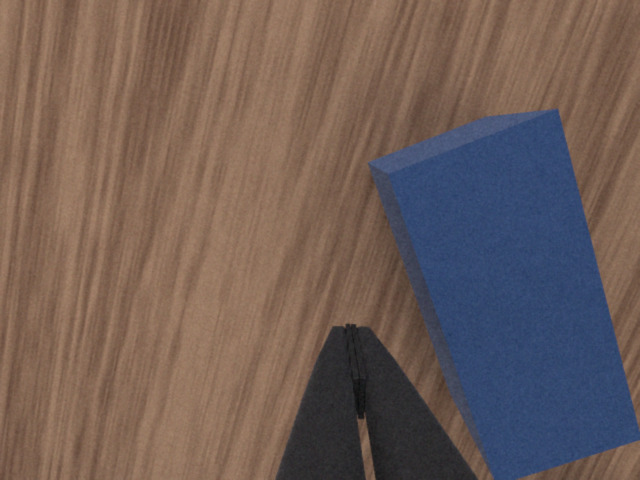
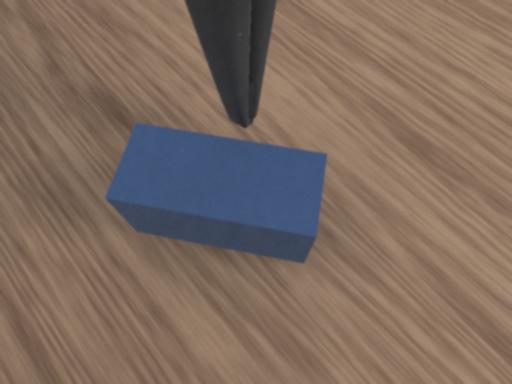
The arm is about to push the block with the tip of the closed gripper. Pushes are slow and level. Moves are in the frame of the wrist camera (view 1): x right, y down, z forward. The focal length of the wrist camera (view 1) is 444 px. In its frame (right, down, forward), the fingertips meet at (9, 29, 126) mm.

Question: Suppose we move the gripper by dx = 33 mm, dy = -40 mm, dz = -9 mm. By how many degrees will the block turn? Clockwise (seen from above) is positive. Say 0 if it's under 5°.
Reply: 35
